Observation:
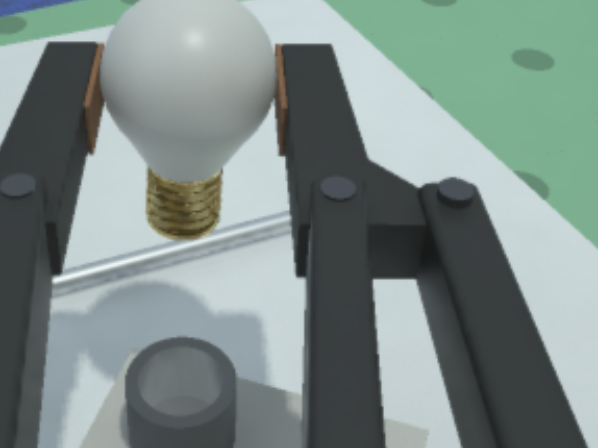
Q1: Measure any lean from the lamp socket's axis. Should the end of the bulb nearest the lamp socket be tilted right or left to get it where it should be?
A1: right
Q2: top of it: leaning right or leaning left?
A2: right
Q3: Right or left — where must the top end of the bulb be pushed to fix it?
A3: It must be pushed to the left.
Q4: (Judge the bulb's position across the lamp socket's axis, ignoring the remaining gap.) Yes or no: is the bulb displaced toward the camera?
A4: No
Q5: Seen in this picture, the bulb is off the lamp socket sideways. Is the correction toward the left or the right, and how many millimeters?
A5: Toward the left, 1 mm
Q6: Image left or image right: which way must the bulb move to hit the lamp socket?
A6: Image left
